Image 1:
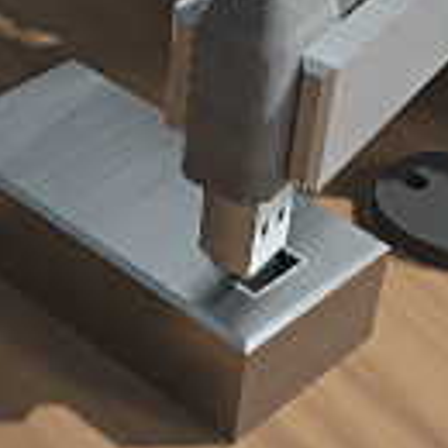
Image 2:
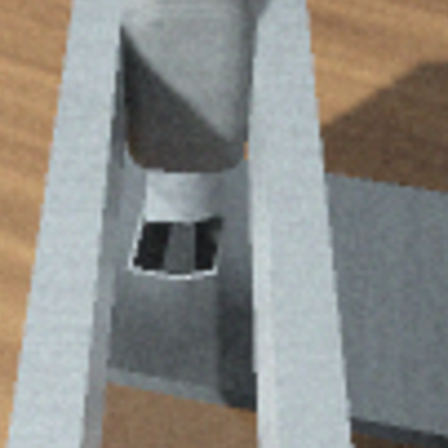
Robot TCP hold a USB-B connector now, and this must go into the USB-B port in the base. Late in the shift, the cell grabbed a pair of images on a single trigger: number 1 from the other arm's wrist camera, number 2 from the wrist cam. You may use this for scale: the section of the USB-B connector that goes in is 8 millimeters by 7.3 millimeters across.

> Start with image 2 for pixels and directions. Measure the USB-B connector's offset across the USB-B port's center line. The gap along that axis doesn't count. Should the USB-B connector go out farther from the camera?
No
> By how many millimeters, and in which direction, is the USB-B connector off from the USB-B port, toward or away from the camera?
3.0 mm away from the camera
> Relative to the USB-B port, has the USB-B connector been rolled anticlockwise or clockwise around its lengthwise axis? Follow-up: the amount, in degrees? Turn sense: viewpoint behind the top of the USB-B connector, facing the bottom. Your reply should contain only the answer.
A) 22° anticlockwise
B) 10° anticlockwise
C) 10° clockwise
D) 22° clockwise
B
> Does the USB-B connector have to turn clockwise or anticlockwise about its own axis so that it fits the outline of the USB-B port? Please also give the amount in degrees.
10° clockwise
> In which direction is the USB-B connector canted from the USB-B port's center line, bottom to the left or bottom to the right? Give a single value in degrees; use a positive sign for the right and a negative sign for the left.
0
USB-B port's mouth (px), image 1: (253, 261)
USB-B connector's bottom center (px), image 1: (238, 249)
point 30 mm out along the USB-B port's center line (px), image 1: (283, 36)
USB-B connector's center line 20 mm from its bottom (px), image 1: (258, 100)
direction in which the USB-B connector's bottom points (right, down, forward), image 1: [-0.07, 0.72, 0.69]
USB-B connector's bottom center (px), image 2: (185, 188)
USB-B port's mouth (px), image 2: (179, 236)
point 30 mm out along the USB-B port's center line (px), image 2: (183, 20)
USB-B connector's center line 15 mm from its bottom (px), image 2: (188, 87)
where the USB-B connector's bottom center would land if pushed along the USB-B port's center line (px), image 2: (185, 210)
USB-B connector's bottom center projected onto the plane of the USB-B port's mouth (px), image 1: (235, 273)
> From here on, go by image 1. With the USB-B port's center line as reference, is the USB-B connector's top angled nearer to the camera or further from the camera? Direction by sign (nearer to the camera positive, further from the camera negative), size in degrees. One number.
0
